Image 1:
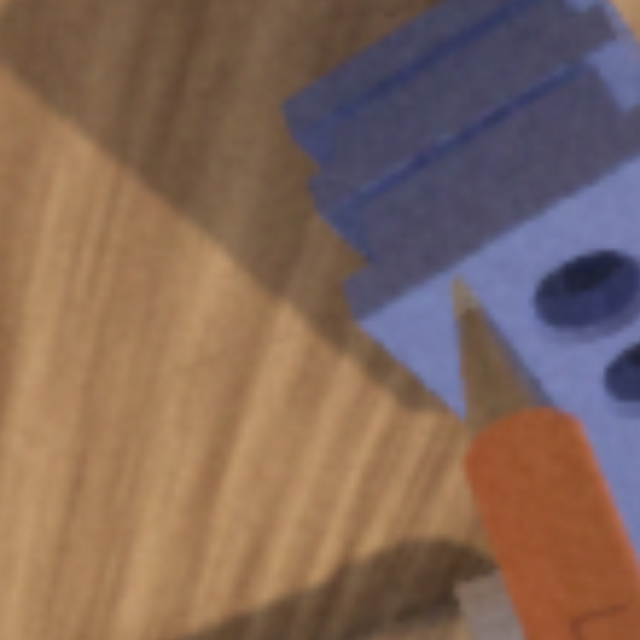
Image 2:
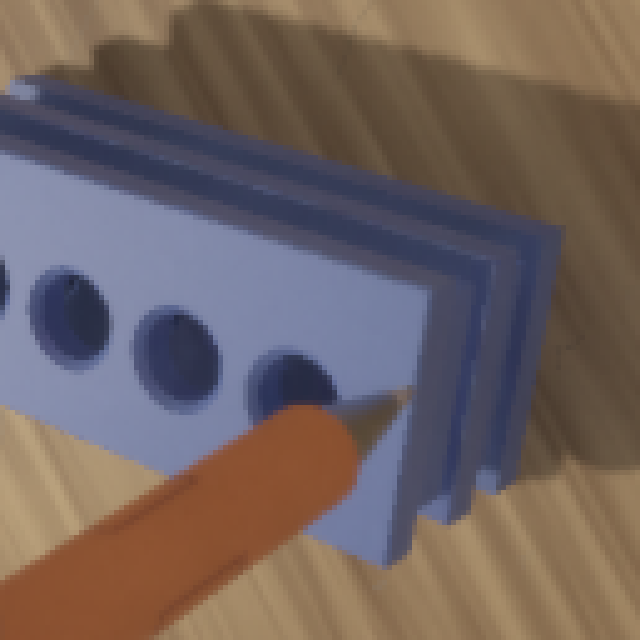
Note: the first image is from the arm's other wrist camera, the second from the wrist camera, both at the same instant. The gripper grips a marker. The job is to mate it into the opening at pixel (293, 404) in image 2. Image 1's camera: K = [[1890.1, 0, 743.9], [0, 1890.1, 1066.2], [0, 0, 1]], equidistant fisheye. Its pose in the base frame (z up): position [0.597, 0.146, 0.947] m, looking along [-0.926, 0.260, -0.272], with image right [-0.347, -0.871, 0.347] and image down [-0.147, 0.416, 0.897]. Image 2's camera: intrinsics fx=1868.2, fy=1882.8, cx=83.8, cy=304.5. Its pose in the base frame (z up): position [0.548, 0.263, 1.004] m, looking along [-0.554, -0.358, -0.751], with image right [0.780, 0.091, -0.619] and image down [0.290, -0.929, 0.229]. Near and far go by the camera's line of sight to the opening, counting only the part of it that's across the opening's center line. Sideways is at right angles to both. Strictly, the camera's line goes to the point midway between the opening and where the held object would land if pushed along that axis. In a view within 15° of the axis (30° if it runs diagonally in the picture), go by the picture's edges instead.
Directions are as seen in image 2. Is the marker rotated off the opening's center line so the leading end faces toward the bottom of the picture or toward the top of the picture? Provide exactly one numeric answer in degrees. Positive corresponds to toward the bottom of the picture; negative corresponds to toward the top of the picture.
-3
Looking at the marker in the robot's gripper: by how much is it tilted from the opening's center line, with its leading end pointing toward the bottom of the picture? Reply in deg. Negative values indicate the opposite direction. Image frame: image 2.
-3
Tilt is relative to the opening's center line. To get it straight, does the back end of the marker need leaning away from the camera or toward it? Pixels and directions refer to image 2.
Away from the camera
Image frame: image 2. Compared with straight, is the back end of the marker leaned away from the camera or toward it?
Toward the camera
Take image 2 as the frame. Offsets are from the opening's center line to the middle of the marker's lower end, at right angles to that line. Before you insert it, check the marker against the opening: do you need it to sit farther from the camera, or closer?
Farther
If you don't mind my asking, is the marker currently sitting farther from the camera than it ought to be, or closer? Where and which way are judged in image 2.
closer
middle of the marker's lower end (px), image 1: [456, 280]
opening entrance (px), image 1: [591, 298]
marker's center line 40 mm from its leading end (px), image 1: [581, 599]
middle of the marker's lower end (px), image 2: [410, 390]
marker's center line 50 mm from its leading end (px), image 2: [168, 550]
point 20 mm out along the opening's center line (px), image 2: [198, 453]
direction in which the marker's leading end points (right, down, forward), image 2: [0.58, -0.26, 0.77]
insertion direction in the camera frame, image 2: [0.62, -0.23, 0.75]
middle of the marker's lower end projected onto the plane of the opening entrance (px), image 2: [421, 384]
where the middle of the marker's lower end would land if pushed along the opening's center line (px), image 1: [449, 261]
